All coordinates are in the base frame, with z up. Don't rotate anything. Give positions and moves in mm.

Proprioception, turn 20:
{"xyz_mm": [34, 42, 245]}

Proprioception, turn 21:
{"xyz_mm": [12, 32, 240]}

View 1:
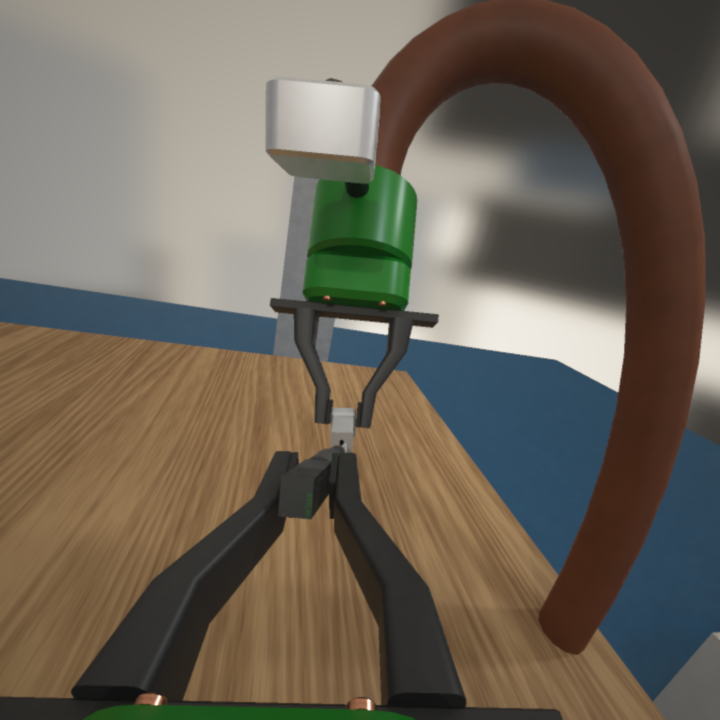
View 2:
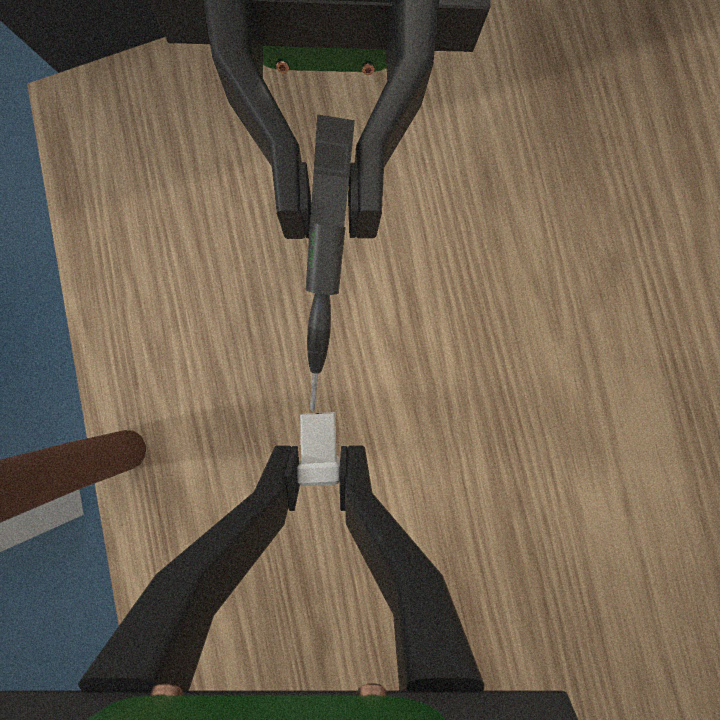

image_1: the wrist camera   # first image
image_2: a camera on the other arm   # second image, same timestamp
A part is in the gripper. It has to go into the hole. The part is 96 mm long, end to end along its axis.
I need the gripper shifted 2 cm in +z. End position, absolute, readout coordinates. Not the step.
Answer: [12, 32, 260]
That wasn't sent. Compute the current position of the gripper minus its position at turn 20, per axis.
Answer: [-22, -10, -5]
